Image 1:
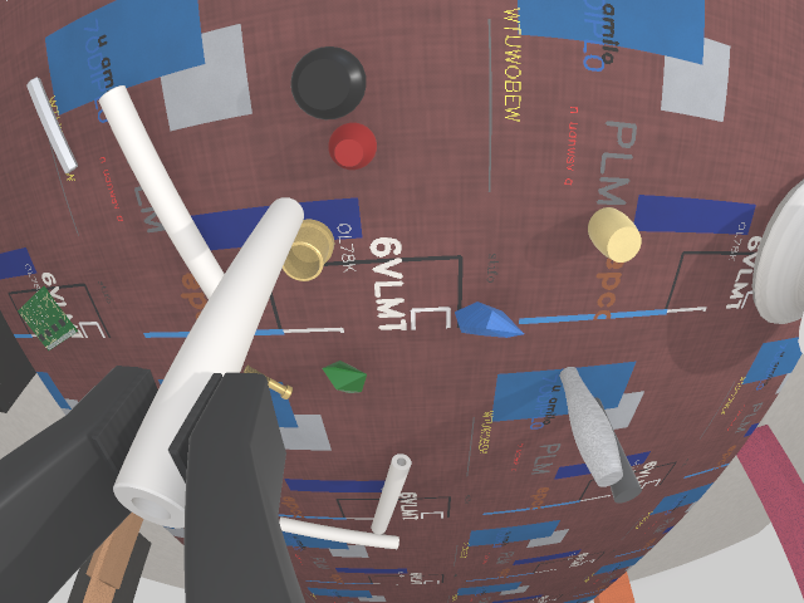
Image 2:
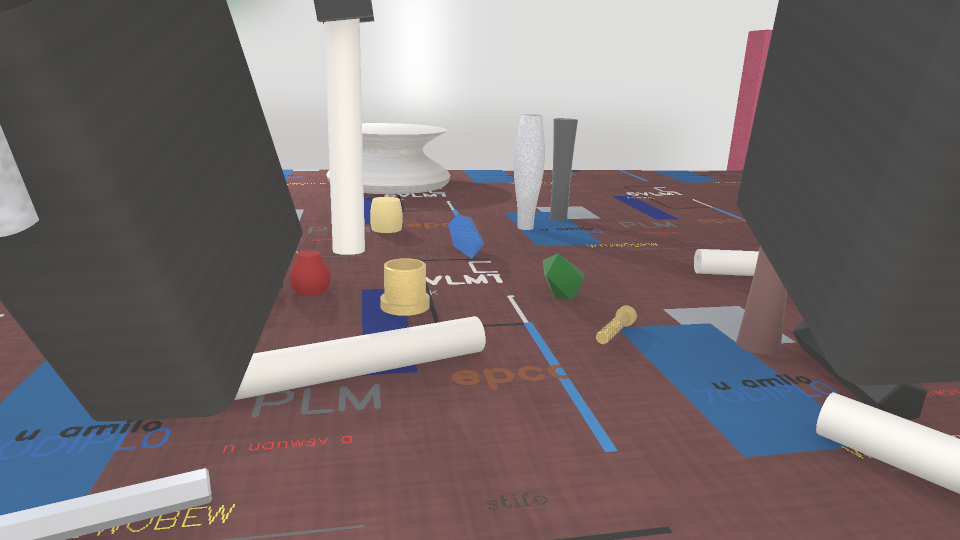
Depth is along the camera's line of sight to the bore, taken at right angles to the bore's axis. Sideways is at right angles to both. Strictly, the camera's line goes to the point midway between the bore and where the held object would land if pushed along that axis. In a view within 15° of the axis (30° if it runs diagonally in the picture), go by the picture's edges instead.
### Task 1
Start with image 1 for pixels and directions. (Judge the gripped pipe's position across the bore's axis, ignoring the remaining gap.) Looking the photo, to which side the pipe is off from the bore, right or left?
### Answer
Left

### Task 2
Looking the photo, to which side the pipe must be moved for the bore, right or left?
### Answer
Right

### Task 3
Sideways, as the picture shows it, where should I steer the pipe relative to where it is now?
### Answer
Further right

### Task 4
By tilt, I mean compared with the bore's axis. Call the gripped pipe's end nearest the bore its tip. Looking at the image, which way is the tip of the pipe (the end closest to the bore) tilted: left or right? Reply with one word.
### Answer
left

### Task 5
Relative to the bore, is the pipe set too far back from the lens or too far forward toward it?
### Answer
Too far forward toward the lens, 21.3 mm.

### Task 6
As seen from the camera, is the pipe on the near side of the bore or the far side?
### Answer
near
